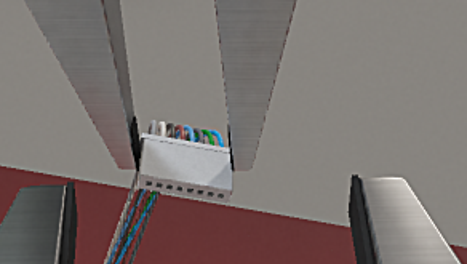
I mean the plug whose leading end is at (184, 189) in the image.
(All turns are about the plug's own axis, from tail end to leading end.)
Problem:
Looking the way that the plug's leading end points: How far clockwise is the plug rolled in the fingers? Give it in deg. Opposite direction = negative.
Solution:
-17
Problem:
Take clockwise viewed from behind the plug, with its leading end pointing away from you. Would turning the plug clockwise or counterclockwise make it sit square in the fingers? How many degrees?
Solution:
Clockwise, 17°
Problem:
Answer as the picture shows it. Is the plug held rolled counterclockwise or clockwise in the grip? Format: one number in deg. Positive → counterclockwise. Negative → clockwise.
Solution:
-17
